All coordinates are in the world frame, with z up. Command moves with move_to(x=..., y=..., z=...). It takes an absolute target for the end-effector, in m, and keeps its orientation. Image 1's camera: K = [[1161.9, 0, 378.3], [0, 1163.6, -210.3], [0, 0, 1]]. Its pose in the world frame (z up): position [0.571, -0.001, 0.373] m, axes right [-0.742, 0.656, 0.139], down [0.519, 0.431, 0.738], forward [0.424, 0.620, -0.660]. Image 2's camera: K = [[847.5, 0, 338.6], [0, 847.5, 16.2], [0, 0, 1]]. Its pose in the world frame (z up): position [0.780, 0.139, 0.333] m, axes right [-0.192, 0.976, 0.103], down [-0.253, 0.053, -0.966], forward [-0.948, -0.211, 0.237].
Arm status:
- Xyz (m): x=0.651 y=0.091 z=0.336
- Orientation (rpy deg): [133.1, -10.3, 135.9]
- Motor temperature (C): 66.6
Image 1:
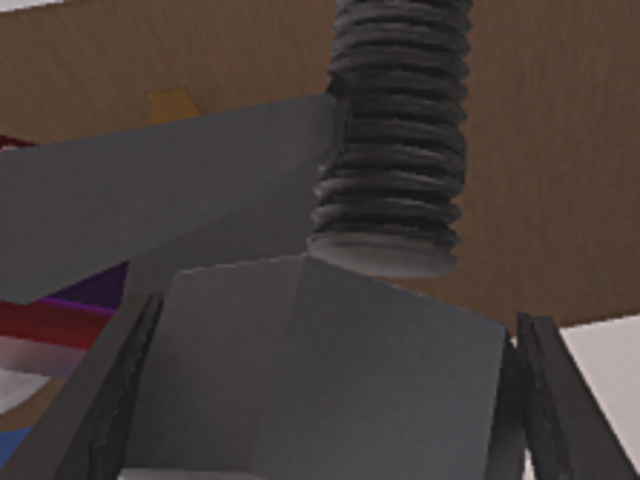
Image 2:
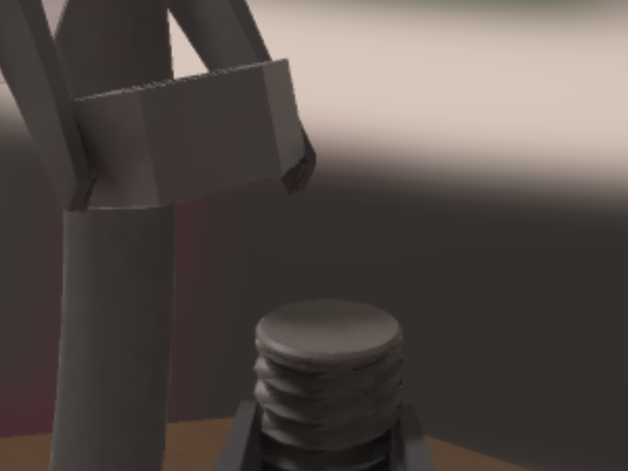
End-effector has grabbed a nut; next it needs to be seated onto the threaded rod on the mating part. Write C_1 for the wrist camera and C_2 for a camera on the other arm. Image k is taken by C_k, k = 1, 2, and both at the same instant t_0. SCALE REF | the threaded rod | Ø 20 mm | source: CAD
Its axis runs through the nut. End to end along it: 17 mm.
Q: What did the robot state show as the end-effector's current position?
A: x=0.651 y=0.091 z=0.336
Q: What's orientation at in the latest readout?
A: [133.1, -10.3, 135.9]
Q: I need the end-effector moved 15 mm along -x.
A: move_to(x=0.636, y=0.091, z=0.336)
